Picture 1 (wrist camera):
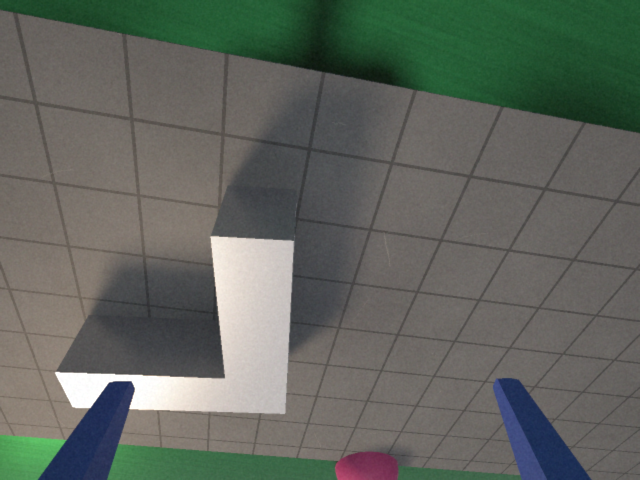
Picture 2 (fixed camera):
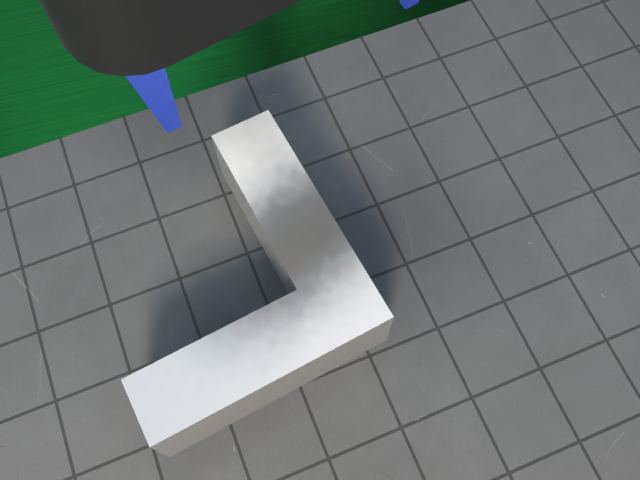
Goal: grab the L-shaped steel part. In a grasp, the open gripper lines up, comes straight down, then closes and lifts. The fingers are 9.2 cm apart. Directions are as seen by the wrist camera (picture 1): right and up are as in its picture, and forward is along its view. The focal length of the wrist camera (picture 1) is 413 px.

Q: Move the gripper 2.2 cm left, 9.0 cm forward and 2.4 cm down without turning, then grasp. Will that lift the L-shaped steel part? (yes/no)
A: no
